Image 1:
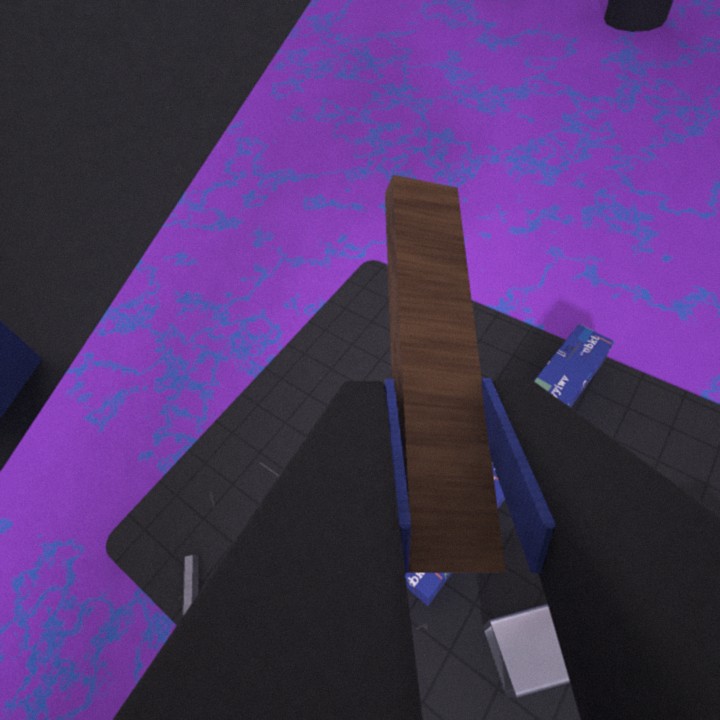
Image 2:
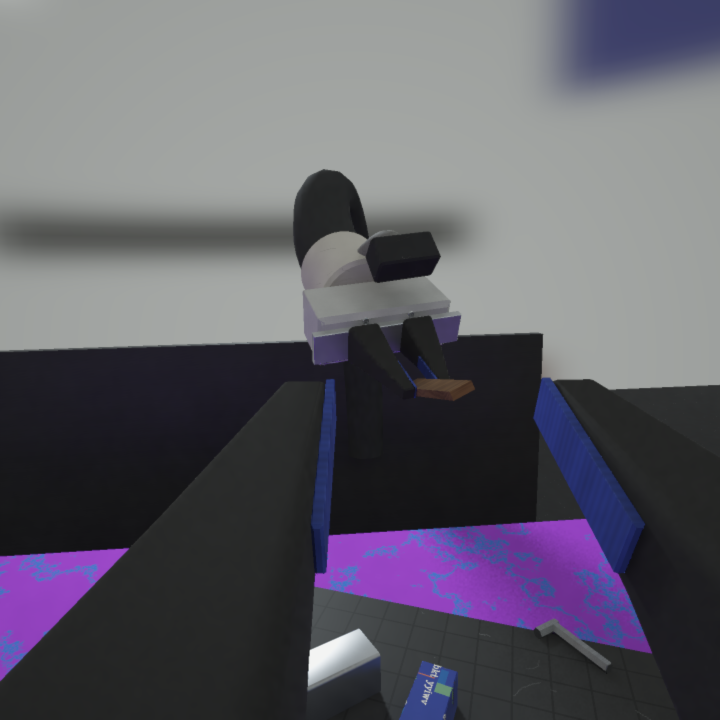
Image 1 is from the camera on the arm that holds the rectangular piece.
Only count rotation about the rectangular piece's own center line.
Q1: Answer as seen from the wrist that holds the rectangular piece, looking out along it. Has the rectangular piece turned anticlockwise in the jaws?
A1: No
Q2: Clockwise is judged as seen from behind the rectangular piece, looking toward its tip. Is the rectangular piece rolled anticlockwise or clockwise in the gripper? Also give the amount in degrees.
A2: 15 deg clockwise
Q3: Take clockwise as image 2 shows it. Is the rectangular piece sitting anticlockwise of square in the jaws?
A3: Yes
